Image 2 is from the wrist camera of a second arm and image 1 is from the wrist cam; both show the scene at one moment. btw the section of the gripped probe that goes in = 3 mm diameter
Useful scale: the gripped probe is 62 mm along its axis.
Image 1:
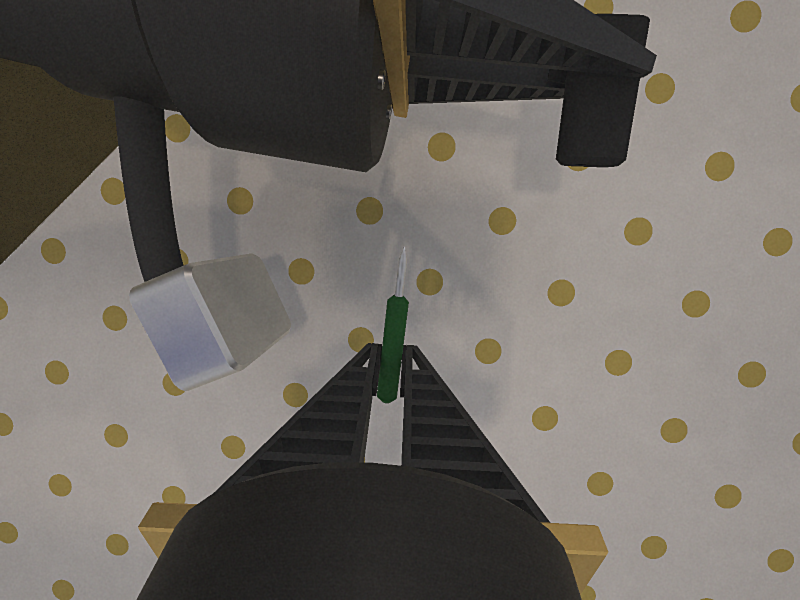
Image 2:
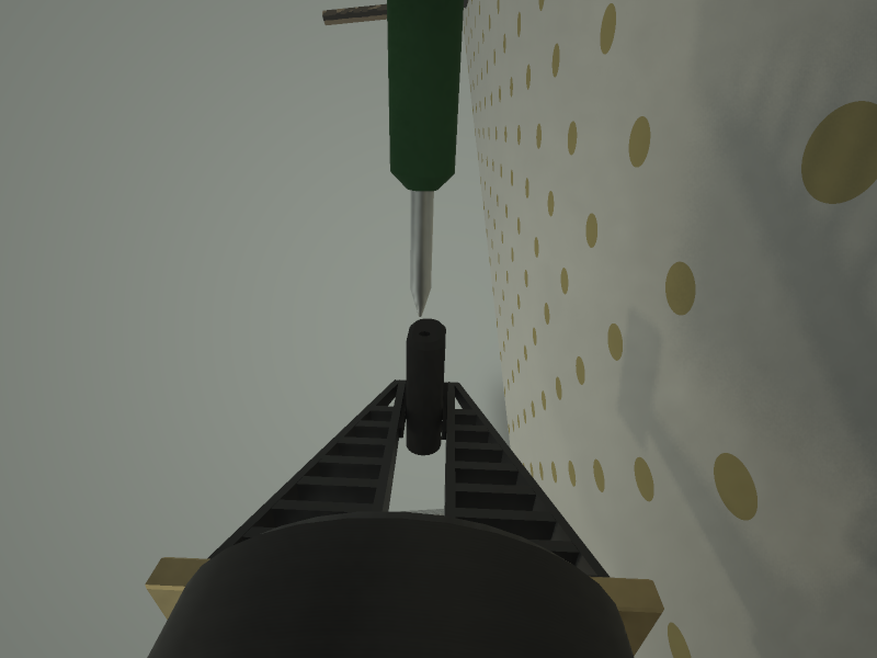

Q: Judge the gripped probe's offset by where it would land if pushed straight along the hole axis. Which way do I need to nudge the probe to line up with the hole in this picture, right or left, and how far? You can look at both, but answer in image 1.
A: Right, 56.9 mm

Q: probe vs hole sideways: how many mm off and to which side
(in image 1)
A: 56.9 mm, left

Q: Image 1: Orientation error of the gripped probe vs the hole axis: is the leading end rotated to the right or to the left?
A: right

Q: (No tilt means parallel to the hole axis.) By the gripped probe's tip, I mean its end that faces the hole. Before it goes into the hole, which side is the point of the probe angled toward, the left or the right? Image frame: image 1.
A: It's angled toward the right.

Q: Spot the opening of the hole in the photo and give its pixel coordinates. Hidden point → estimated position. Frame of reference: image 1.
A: [581, 164]

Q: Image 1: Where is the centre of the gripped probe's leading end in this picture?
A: [404, 246]

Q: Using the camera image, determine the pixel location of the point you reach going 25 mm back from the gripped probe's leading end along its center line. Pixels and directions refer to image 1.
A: [396, 312]

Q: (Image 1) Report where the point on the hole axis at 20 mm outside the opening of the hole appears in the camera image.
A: [572, 225]

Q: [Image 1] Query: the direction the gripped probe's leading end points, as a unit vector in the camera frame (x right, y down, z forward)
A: [0.12, -0.96, -0.24]

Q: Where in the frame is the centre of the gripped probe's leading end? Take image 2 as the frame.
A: [420, 316]

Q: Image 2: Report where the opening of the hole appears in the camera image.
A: [424, 333]

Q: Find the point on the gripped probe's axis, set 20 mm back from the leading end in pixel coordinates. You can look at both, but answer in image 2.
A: [422, 174]

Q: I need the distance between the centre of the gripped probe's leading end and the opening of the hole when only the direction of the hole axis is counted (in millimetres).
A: 29.8

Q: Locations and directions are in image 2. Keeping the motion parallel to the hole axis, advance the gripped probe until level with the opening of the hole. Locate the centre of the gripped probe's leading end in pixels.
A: [417, 469]

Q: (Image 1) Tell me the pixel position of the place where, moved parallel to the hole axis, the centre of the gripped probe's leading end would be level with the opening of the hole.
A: [408, 158]
